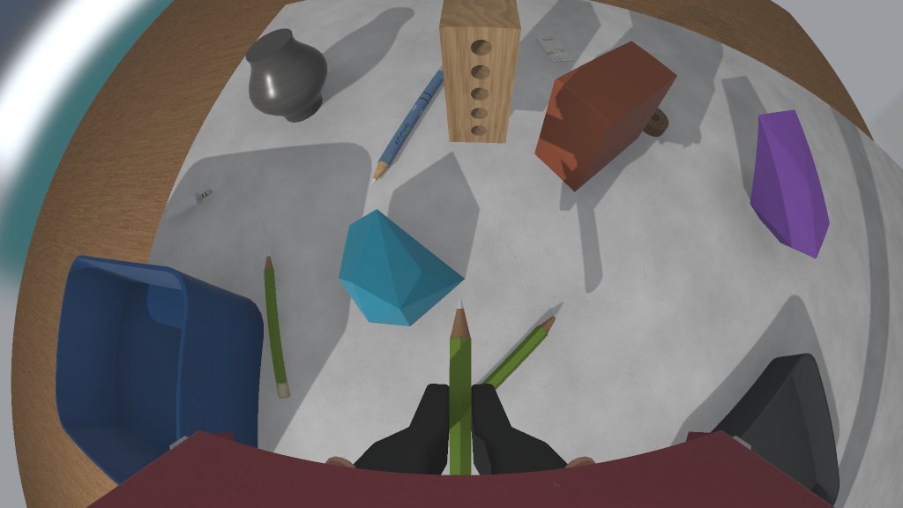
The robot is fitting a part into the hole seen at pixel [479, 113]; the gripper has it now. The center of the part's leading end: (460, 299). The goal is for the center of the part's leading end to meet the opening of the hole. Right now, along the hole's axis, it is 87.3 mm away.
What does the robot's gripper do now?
Swing the part's tail end 2° left, pivoting on its leading end. Move the part 5 mm right and 15 mm away from the camera. Then push it straight in.
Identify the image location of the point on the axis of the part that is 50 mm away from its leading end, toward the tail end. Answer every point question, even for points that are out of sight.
(460, 460)
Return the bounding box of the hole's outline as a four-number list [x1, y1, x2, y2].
[471, 107, 487, 119]
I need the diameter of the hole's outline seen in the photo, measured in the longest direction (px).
17 px
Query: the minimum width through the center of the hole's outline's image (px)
11 px
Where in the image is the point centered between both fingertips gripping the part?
(460, 402)
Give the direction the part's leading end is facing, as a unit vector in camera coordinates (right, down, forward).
[0.00, -0.95, 0.31]
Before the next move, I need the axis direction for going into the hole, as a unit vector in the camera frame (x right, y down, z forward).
[0.04, -0.95, 0.32]
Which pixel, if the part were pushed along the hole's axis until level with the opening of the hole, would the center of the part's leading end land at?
(468, 90)
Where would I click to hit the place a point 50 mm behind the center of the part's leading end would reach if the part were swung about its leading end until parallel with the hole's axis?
(454, 460)
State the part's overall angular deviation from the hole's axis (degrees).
2°
